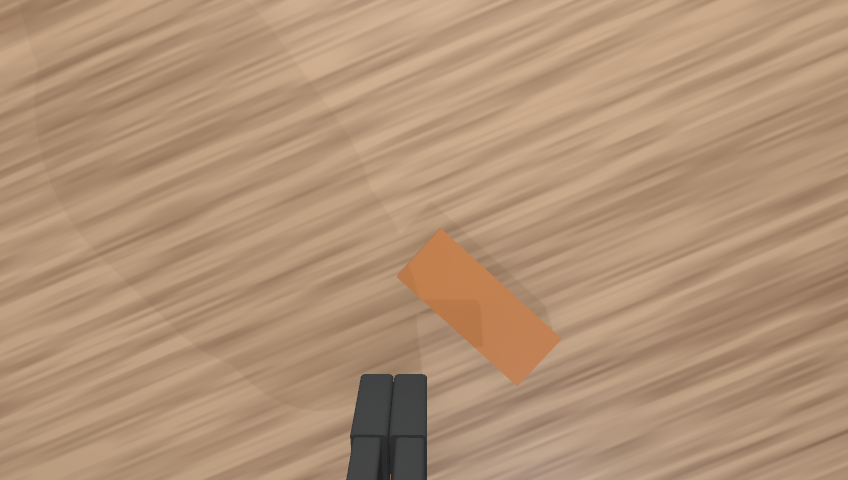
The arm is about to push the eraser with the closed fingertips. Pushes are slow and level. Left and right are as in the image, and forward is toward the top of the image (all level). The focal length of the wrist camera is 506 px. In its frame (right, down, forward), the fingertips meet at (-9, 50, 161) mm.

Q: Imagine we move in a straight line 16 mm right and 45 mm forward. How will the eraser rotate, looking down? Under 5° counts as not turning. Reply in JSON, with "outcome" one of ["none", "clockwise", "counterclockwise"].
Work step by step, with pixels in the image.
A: The push goes from (394, 397) to (444, 258).
In the image, it goes mostly up.
The center of mass is at (477, 304).
The push's line passes left of the center of mass.
Pushing up, left of the center of mass, turns it clockwise.
Answer: {"outcome": "clockwise"}
